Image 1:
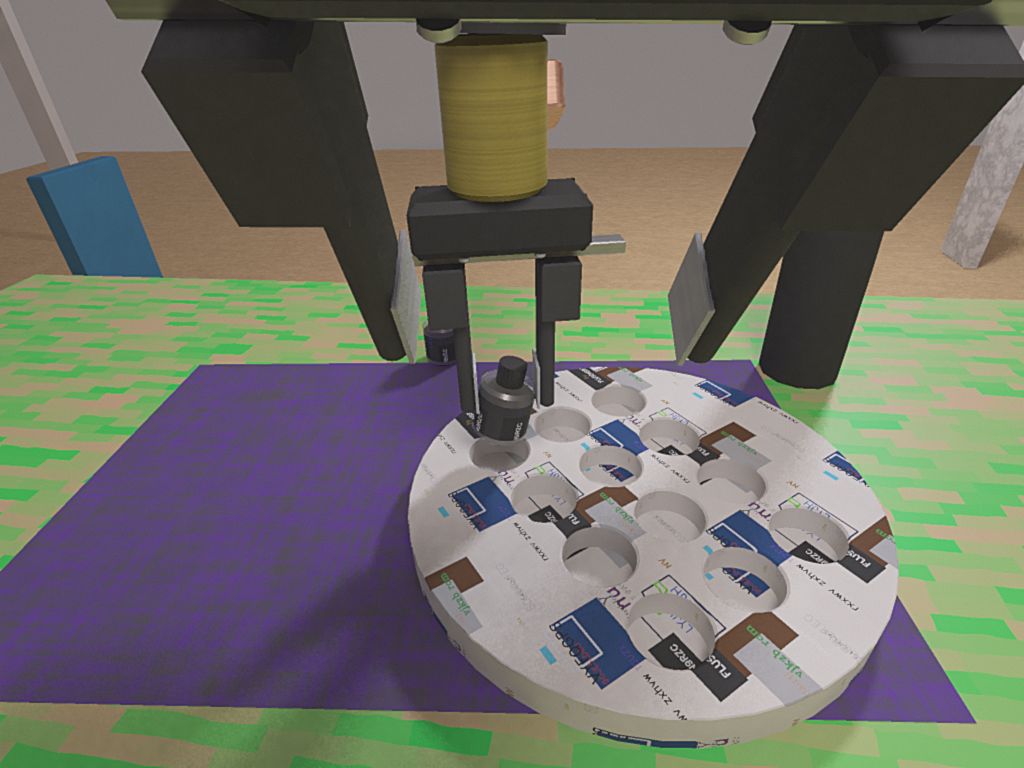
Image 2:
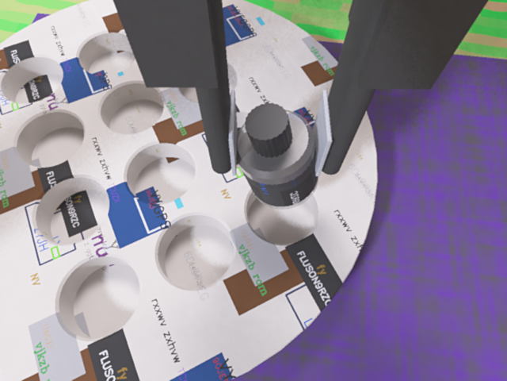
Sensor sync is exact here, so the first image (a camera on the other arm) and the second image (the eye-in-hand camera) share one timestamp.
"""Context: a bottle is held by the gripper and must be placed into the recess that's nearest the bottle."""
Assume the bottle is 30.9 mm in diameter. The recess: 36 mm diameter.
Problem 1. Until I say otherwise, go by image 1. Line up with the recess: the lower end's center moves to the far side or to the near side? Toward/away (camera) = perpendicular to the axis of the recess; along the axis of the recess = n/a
Far side

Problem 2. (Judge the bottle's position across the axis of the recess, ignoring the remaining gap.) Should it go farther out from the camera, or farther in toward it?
Farther out from the camera, 6.2 mm.

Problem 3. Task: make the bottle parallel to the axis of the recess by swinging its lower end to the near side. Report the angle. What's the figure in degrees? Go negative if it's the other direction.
-1

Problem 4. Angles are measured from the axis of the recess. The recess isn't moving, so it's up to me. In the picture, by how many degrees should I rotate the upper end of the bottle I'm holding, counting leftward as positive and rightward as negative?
13°

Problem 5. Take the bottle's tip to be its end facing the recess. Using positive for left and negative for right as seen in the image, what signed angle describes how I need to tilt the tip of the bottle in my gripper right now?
-13°
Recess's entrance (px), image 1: (498, 450)
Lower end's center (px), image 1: (498, 431)
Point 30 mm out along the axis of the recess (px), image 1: (496, 409)
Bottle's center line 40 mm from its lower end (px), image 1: (511, 371)
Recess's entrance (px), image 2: (282, 208)
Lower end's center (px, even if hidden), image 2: (284, 179)
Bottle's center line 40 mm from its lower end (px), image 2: (269, 130)
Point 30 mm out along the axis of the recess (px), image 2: (287, 181)
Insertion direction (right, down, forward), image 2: [0.00, 0.43, 0.90]
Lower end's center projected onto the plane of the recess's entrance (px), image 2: (281, 196)
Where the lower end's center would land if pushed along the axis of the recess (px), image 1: (500, 457)

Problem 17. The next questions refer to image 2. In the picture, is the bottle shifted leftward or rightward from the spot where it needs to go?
It's shifted leftward.

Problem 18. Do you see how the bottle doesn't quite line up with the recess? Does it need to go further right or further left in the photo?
It needs to go further right.
